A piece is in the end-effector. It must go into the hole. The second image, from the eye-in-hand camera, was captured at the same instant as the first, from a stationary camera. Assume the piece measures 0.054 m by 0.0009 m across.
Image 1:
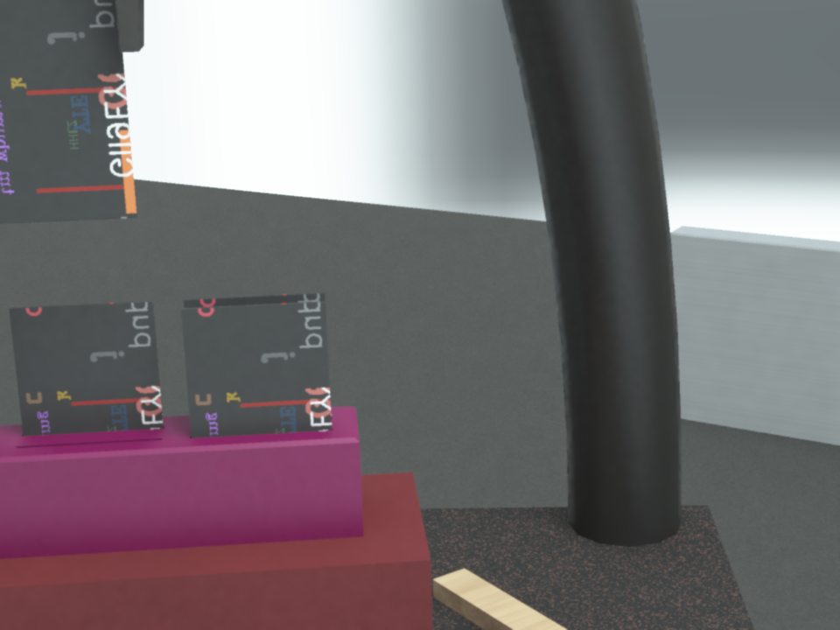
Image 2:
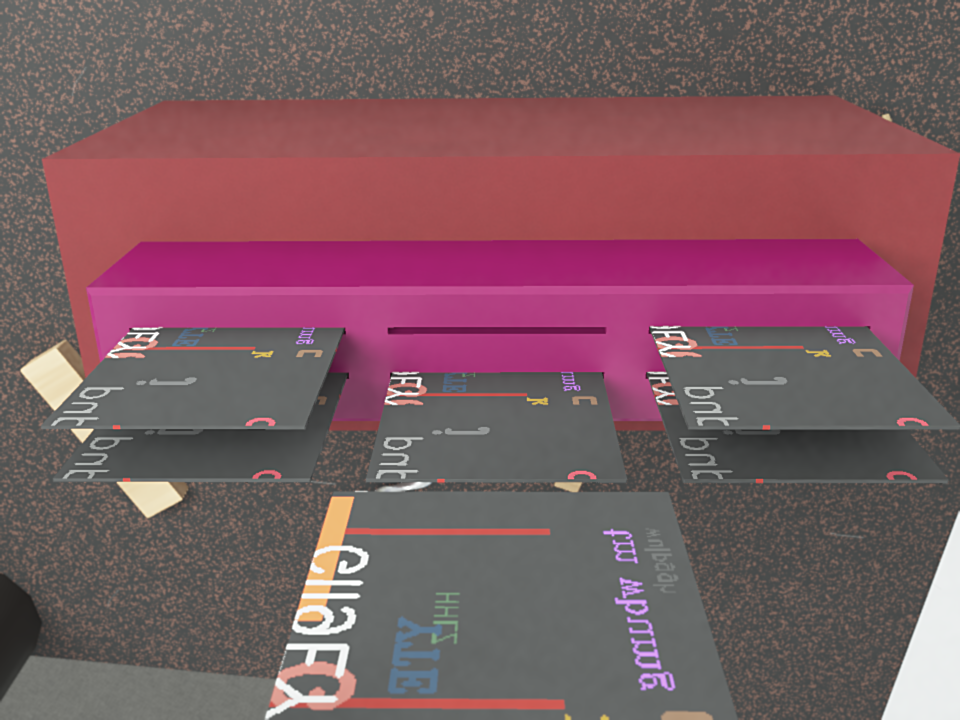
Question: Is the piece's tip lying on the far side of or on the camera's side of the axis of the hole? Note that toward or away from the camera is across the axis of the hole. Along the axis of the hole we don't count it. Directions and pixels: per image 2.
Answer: camera's side

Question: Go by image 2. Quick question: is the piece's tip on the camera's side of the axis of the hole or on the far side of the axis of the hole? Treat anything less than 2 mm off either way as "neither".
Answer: camera's side
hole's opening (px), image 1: (89, 443)
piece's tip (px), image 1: (61, 220)
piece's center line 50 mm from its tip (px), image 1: (47, 81)
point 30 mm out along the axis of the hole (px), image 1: (82, 368)
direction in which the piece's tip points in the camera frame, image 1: [0.03, 0.96, 0.29]
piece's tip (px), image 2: (500, 493)
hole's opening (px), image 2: (496, 330)
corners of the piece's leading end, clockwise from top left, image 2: (342, 490), (659, 491), (659, 496), (342, 495)
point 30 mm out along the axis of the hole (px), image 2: (496, 381)
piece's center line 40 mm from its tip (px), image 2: (500, 668)
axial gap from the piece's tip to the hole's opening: 89 mm
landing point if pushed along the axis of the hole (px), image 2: (500, 300)
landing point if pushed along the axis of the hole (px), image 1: (84, 451)
